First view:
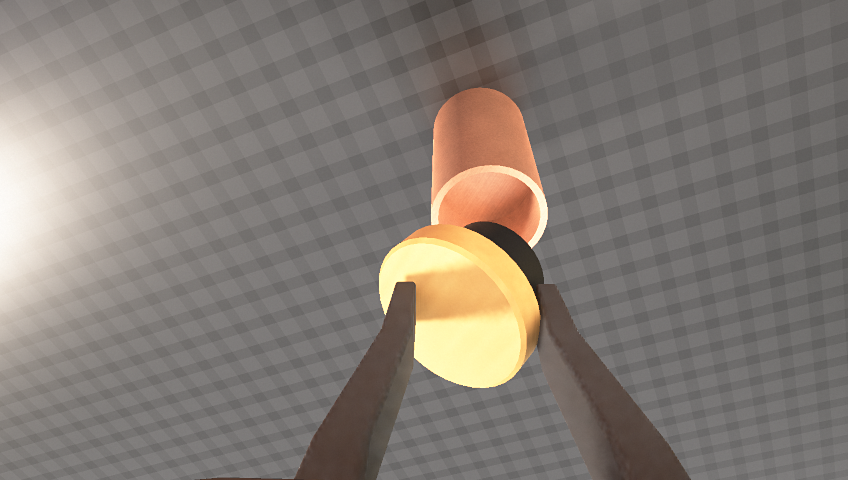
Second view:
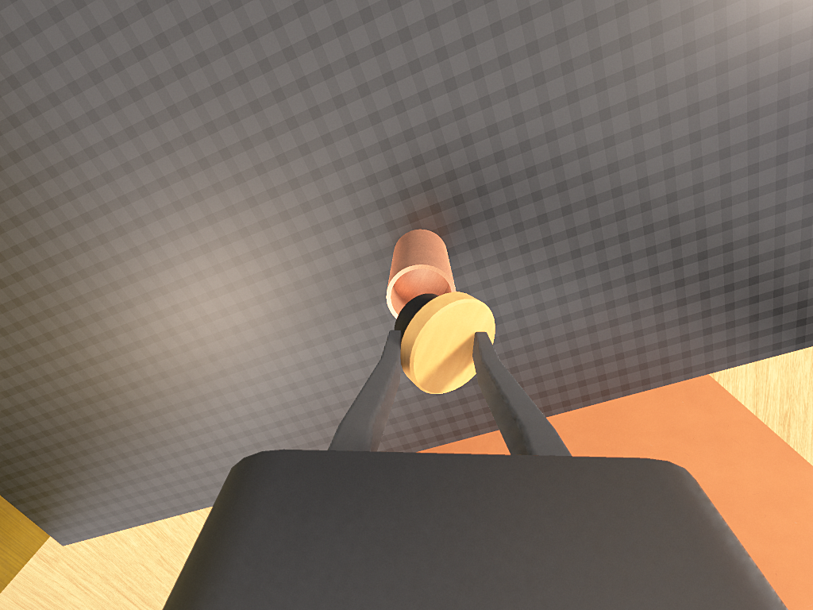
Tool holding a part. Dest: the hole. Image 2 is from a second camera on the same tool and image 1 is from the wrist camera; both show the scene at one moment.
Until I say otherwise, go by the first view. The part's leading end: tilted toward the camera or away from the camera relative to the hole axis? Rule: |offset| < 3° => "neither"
Away

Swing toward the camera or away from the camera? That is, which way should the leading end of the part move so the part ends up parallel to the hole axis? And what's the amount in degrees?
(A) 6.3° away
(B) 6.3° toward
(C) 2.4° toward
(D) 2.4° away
B

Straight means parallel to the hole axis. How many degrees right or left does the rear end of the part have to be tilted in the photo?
32.3° right.

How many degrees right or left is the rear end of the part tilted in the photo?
32.3° left.
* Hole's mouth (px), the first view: (489, 217)
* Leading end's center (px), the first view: (495, 269)
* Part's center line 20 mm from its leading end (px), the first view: (454, 309)
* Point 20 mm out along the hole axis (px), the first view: (493, 256)
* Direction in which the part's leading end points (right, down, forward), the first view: [0.56, -0.44, 0.70]
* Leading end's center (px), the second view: (421, 323)
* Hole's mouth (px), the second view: (421, 297)
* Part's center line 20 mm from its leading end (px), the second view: (450, 344)
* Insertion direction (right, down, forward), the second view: [0.02, -0.44, 0.90]
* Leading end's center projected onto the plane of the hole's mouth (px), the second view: (421, 297)
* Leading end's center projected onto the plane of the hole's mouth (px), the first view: (489, 217)
